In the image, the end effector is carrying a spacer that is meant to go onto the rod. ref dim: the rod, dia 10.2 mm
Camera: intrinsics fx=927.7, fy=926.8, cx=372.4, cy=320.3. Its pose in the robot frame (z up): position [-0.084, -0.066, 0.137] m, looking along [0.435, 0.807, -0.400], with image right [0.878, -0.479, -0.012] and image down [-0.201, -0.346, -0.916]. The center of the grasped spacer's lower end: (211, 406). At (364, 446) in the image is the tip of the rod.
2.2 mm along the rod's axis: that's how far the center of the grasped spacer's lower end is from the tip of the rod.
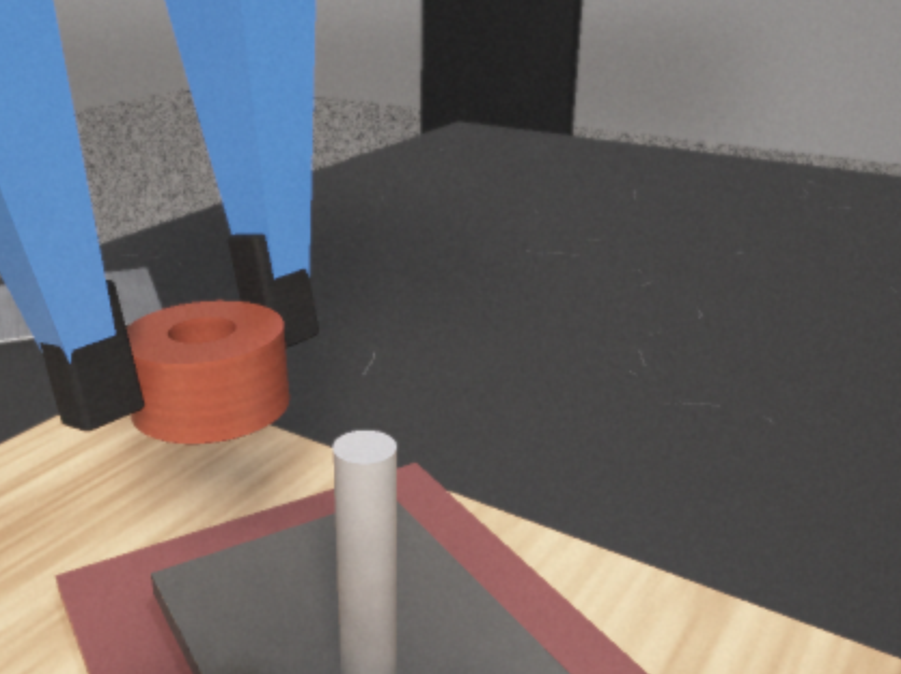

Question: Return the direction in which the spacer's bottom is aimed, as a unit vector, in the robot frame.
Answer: [0.01, -0.04, -1.00]
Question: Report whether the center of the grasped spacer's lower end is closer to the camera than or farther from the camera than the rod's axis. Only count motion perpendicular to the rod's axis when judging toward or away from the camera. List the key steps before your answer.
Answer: Bottom at (211, 406), rod at (364, 446)
Gap along the axis ≈ 2.2 mm
Pushed straight on, it lands at (212, 417)
Its miss has a component of 39.2 px farther from the camera
Scale that way ≈ 3.05 px/mm
Offset = 39.2 / 3.05 = 12.9 mm
=> Farther
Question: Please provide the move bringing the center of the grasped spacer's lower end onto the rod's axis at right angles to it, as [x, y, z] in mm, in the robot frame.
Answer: [18.1, -21.2, 0.0]
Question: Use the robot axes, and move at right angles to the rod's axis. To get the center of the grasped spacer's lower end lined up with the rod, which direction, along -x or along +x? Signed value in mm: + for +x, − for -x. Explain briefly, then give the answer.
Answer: Move right ≈ 24.8 mm, along [0.93, -0.38, 0.00]
Move farther from the camera ≈ -12.8 mm, along [0.38, 0.93, 0.00]
x: 24.8 × 0.93 + -12.8 × 0.38 = 18.2 mm
=> 18.2
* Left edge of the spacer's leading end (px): (131, 412)
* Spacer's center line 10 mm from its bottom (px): (204, 352)
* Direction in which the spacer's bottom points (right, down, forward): [0.04, 0.93, 0.38]
